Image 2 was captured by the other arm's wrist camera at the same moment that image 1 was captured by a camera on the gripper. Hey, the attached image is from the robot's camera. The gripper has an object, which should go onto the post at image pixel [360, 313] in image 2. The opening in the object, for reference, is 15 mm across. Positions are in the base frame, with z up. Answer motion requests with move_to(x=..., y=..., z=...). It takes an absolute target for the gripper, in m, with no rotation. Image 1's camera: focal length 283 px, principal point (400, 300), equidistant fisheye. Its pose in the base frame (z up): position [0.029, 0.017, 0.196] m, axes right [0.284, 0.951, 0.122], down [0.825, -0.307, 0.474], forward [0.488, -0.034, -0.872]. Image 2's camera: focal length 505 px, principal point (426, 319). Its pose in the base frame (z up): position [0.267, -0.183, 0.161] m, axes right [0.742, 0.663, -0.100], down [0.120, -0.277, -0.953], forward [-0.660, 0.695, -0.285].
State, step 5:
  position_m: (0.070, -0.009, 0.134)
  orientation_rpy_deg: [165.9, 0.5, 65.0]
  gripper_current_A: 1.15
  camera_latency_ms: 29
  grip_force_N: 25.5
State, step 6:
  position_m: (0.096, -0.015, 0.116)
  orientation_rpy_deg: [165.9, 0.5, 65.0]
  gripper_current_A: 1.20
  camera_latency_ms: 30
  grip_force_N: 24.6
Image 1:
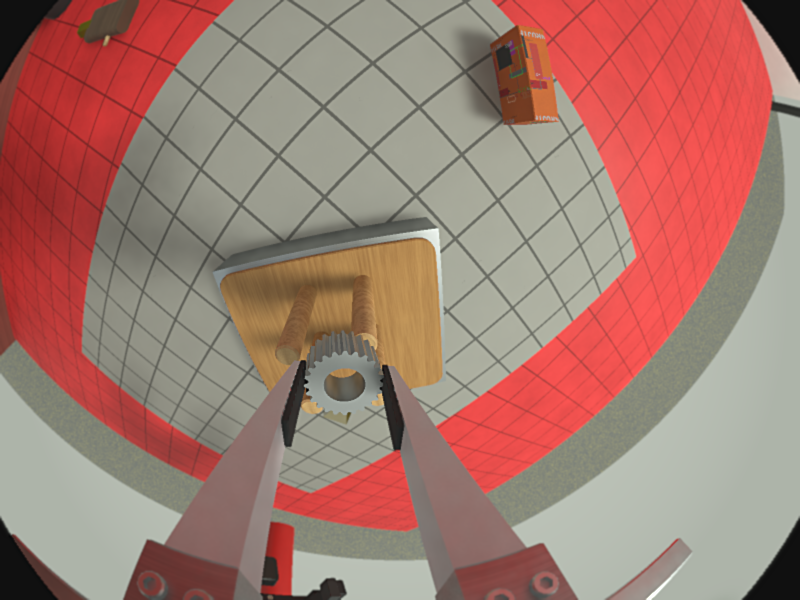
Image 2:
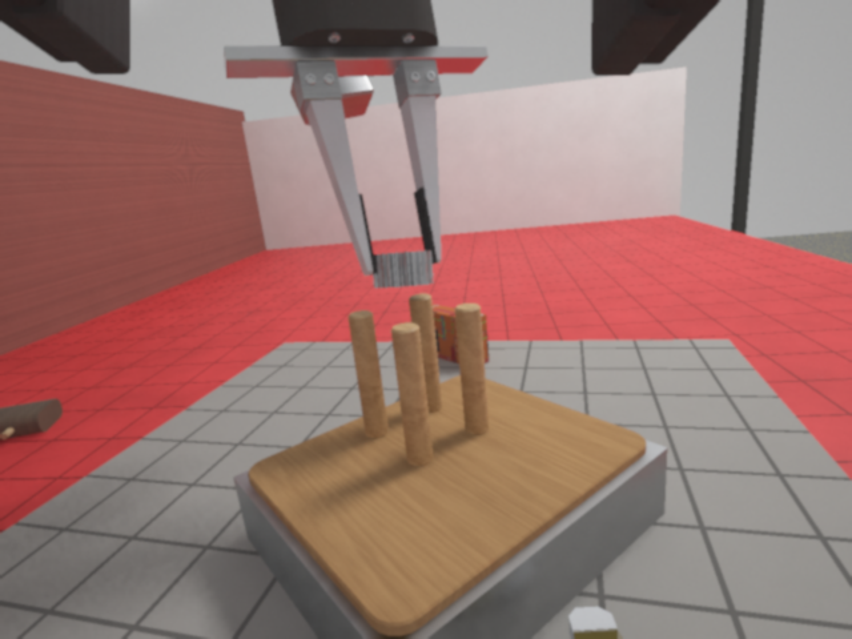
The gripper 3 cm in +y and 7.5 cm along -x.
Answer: move_to(x=0.021, y=0.015, z=0.116)
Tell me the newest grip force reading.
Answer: 24.6 N
